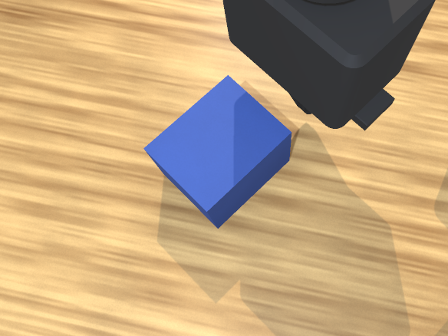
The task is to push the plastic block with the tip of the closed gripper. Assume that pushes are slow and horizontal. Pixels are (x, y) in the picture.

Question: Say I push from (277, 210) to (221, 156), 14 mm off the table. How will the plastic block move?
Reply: It slides along with almost no turn.
